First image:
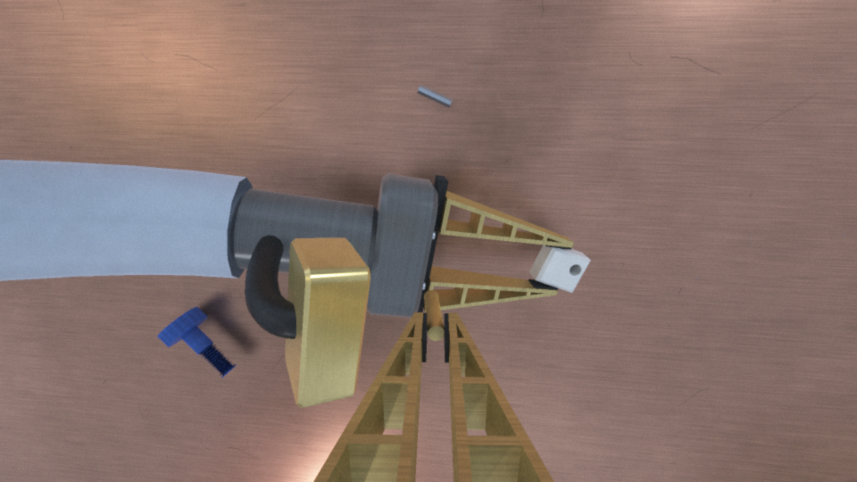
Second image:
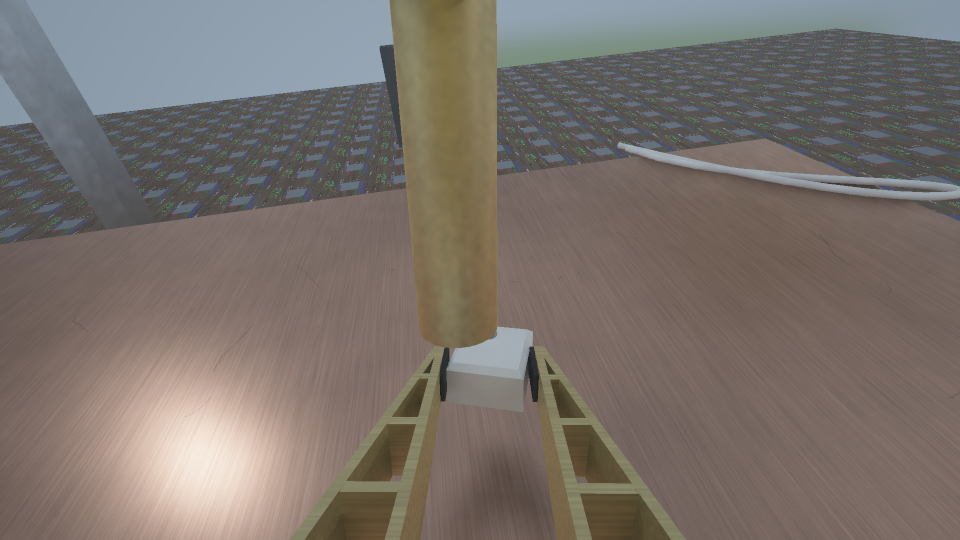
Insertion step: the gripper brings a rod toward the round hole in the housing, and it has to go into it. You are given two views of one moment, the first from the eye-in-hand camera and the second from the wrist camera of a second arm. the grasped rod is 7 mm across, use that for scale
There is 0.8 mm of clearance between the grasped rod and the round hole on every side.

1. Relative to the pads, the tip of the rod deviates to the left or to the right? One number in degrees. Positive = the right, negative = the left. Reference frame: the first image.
-5
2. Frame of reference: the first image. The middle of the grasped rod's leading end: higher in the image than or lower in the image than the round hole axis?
Higher
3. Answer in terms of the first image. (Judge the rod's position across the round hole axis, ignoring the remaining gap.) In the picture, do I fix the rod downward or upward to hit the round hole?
Fix it downward in the picture.
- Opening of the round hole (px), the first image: [575, 270]
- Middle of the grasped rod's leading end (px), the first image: [431, 296]
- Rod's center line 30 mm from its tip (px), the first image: [435, 331]
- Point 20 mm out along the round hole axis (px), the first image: [588, 282]
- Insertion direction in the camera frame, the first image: [-0.07, -0.34, 0.94]
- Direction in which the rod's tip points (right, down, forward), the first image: [-0.07, -0.34, 0.94]
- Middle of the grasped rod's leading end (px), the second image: [458, 325]
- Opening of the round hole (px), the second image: [486, 333]
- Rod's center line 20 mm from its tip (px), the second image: [447, 80]
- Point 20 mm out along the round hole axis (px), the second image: [485, 286]
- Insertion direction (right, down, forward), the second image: [0.01, 0.91, 0.41]
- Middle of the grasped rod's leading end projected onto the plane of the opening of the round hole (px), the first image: [424, 247]
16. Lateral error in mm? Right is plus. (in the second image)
-4.0 mm
